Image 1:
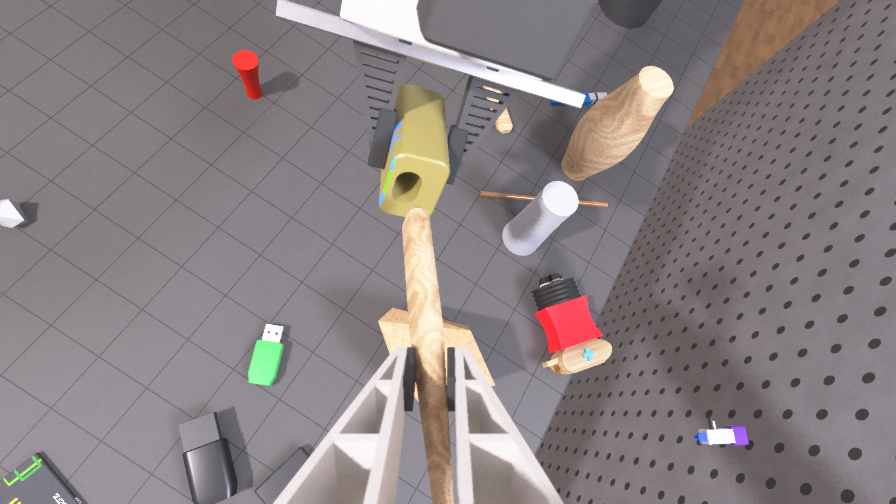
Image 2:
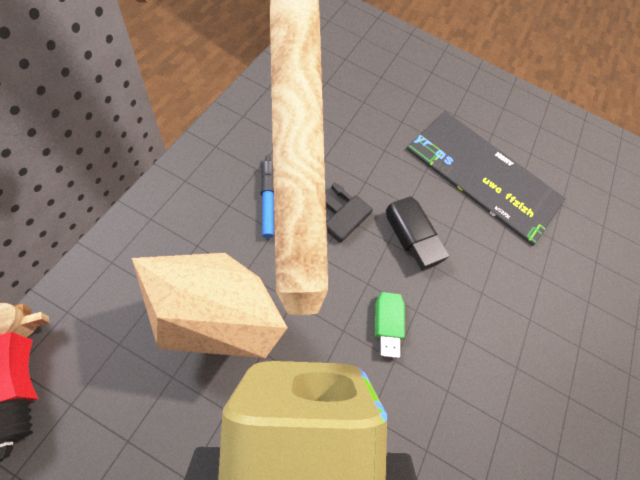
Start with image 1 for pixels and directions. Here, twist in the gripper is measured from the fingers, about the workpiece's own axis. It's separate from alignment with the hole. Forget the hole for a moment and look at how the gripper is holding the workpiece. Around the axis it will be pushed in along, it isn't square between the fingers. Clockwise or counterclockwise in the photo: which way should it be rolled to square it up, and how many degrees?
counterclockwise, 19 degrees

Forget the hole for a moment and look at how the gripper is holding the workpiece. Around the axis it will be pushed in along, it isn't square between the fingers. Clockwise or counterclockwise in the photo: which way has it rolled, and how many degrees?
clockwise, 19 degrees

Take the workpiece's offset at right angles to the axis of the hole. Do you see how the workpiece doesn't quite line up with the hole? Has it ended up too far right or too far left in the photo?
It's ended up too far right.

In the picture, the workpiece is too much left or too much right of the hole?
Too much right

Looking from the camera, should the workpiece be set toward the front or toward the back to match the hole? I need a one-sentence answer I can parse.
It should be set toward the front.

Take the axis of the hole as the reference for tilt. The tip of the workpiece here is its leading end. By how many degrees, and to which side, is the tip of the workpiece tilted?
4° to the left

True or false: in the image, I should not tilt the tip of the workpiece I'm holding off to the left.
True

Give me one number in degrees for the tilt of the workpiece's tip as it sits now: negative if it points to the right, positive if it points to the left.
+4°
